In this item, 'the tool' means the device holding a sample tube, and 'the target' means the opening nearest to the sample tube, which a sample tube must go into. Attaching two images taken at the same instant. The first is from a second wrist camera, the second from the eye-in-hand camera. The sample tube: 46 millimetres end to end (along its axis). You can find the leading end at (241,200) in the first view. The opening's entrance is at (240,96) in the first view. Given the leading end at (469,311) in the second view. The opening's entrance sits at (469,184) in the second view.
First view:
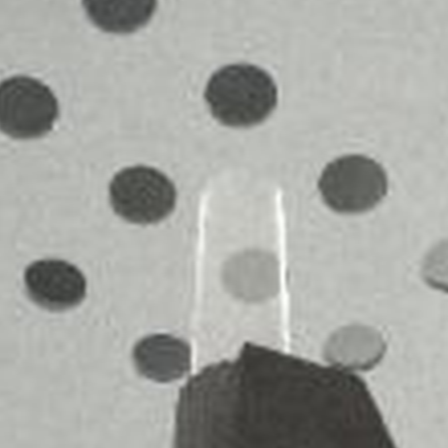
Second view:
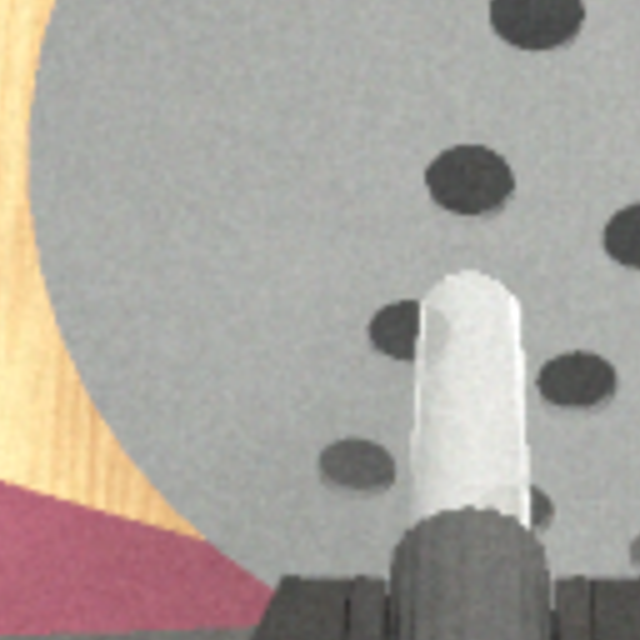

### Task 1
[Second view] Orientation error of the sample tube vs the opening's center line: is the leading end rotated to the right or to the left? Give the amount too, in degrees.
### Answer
0°
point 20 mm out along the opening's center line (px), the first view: (240,178)
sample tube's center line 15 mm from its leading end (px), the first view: (240,282)
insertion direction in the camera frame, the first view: [0.00, -0.50, 0.87]
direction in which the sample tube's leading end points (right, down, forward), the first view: [0.00, -0.50, 0.87]
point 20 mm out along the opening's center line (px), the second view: (468,285)
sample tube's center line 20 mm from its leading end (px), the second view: (469,451)
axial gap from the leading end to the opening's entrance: 24.4 mm
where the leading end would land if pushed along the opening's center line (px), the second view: (469,183)
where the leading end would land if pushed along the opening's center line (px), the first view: (241,96)
